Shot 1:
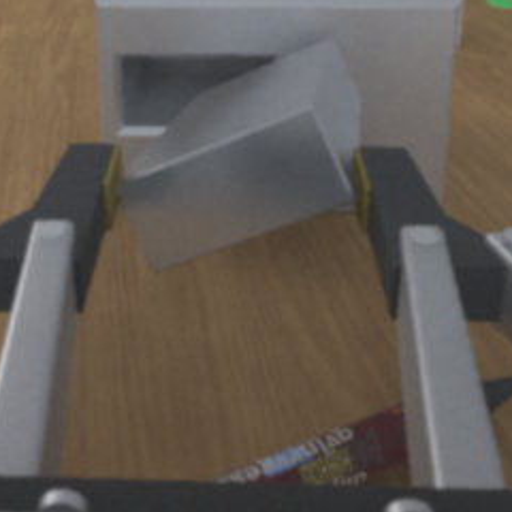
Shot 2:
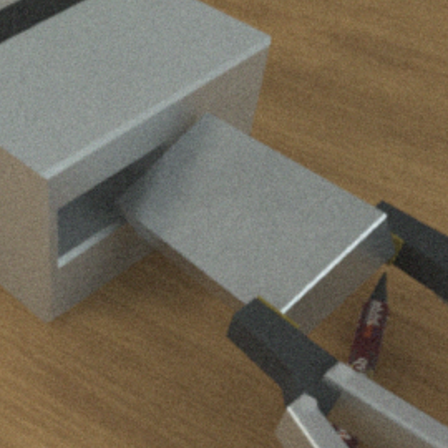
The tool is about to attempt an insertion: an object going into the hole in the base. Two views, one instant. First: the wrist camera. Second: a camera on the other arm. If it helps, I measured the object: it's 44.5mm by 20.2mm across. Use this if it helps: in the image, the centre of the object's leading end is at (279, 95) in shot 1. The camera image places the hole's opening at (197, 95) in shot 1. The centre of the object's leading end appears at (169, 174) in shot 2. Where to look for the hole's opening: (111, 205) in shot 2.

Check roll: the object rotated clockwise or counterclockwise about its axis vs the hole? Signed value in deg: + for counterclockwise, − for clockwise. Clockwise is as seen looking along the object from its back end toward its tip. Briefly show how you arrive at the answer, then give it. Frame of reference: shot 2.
Across its tip, its midline runs from (126, 216) to (213, 131)
Matched to the hole, that would run from (120, 196) to (217, 152)
So it's rolled about 26° counterclockwise
Answer: 26
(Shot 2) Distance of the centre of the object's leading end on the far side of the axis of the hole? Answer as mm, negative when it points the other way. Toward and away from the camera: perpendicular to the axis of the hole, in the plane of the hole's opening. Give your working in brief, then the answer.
Shot 2: tip at (169, 174), hole at (111, 205)
Shot 1: tip at (279, 95), hole at (197, 95)
Let g be the gap along the axis, d the offset away from shot 2's camera, and s the offset downward in shot 2
s ≈ -20.3 mm
In shot 2 it looks 10.9 mm out along the axis: 0.85 g + 0.52 d + 0.02 s = 10.9
In shot 1 it looks 24.6 mm across the axis (right is positive): 0.76 d - 0.65 s = 24.6
Solving: g = 4.1 mm, d = 15.0 mm
Answer: 15.0
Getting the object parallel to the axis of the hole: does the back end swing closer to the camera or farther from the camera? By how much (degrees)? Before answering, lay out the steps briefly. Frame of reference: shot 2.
If it were straight, the object would be seen about 61° from end-on
It's seen about 47° from end-on
Its back end leans 61 - 47 = 14° closer to the camera, so its tip points farther from the camera
Answer: 14° farther
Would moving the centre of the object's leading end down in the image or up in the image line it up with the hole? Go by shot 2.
down
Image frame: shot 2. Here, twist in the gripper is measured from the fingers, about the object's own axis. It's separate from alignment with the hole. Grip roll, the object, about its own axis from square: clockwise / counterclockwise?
counterclockwise
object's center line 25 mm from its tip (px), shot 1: (267, 117)
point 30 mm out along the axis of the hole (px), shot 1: (191, 139)
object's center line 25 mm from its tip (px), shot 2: (213, 204)
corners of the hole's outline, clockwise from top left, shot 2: (61, 211), (162, 148), (156, 199), (61, 261)
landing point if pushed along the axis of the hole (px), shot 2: (161, 168)
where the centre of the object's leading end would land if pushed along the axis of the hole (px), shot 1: (278, 90)
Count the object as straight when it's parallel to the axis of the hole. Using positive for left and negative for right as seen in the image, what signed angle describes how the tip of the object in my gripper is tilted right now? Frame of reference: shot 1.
-10°
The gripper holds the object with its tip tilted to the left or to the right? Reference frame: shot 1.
The tip is tilted to the right.
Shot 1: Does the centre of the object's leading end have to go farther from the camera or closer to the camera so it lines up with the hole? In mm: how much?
2.0 mm farther
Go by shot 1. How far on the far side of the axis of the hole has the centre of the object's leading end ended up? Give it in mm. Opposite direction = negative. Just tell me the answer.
-2.0
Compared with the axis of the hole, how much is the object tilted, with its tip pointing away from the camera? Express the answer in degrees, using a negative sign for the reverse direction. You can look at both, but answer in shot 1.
9
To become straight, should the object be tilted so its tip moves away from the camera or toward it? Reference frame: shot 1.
It should be tilted so its tip moves toward the camera.
